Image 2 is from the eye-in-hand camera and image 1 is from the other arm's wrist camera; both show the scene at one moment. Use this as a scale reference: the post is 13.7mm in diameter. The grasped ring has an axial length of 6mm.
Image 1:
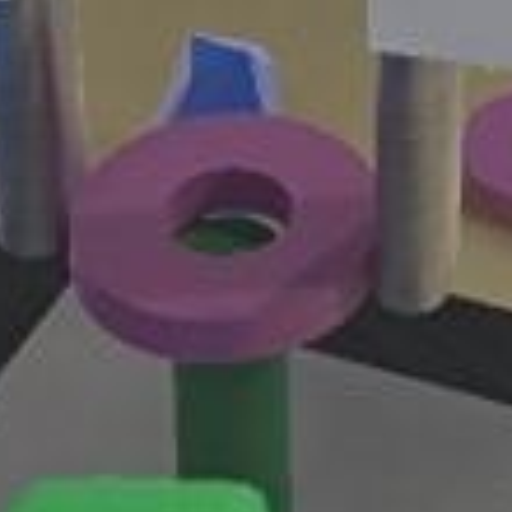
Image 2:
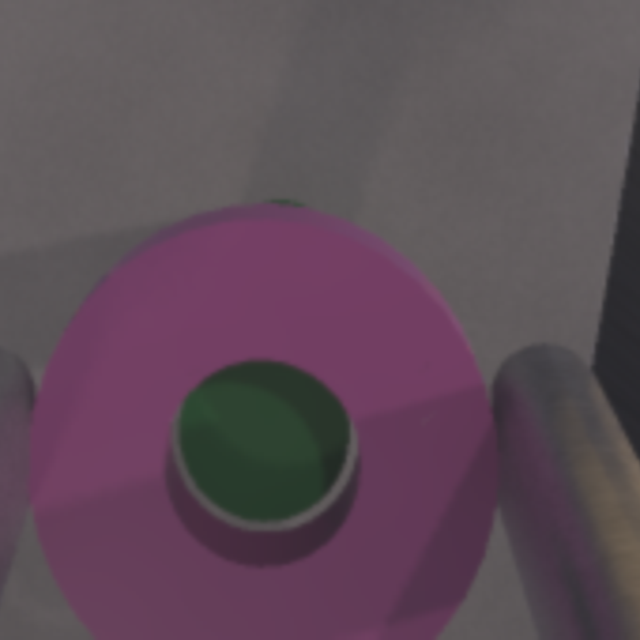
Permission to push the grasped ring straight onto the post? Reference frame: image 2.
Yes. It's lined up and straight, so slide it straight on.
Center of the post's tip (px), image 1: (228, 255)
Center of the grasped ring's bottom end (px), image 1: (228, 254)
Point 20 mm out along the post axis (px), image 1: (223, 113)
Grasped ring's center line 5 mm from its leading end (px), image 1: (227, 219)
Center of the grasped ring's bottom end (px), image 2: (264, 432)
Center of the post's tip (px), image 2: (264, 431)
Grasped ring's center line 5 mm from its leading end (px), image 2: (262, 456)
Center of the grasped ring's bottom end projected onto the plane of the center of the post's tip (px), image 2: (264, 431)
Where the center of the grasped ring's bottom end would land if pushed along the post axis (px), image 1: (228, 255)
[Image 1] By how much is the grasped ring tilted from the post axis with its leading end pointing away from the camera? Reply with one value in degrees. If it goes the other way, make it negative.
0
